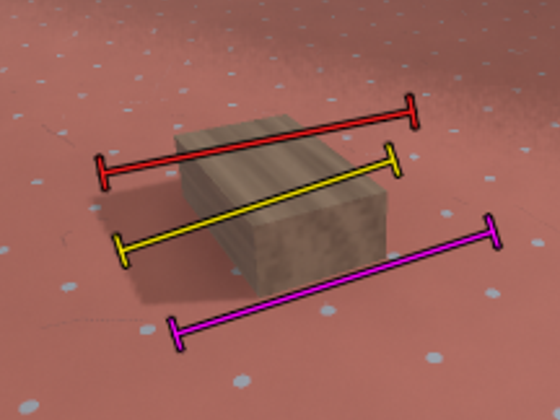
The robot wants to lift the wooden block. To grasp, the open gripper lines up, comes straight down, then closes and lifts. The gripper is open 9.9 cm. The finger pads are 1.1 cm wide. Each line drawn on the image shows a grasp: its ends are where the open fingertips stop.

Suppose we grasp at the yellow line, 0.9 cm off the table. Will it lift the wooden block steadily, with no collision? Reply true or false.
true
